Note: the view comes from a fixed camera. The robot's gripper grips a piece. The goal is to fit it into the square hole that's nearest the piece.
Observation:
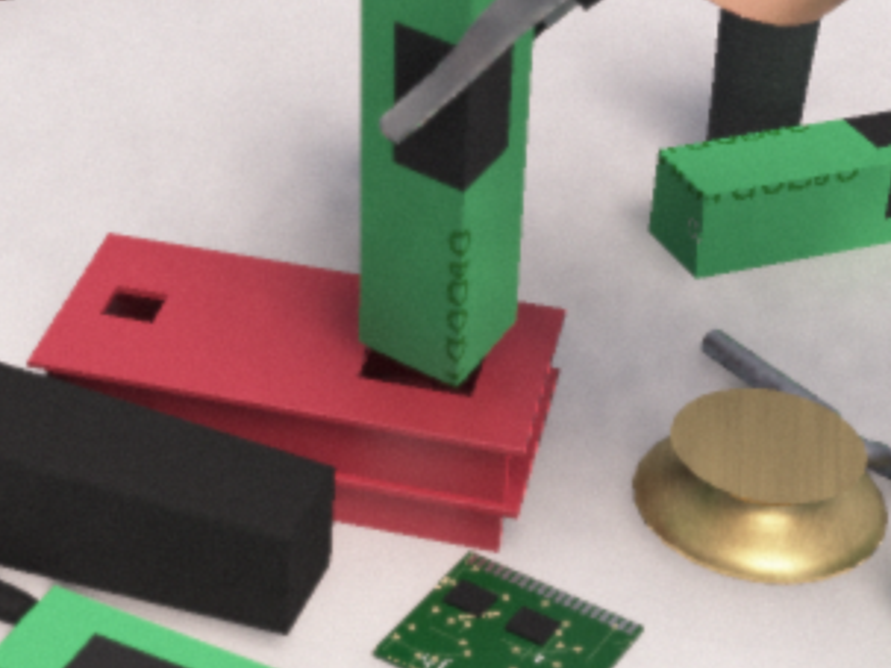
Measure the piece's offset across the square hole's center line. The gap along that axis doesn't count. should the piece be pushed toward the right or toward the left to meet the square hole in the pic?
toward the left
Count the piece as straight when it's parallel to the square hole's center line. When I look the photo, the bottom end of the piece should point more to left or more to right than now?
left
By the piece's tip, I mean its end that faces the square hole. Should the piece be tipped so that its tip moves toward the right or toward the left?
Its tip should move toward the left.
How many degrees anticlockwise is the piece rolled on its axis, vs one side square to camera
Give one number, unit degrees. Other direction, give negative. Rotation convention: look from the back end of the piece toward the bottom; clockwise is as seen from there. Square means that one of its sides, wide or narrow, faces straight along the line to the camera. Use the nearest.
-31
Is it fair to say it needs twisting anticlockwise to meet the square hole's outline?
Yes
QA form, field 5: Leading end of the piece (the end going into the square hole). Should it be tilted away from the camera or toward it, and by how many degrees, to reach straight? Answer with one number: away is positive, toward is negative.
-11°
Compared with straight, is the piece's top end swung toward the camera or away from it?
The top end is swung toward the camera.
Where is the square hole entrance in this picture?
(425, 354)
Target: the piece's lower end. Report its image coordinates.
(437, 332)
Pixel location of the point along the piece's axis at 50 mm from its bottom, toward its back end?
(443, 150)
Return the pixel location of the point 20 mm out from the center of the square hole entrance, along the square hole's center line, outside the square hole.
(431, 274)
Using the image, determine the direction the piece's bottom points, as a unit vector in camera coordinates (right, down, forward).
[0.03, 0.77, 0.64]
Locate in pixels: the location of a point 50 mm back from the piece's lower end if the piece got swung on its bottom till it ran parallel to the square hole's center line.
(453, 124)
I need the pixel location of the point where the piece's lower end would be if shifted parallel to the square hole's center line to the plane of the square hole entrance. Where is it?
(436, 353)
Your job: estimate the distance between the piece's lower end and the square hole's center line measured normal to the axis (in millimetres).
2.4 mm
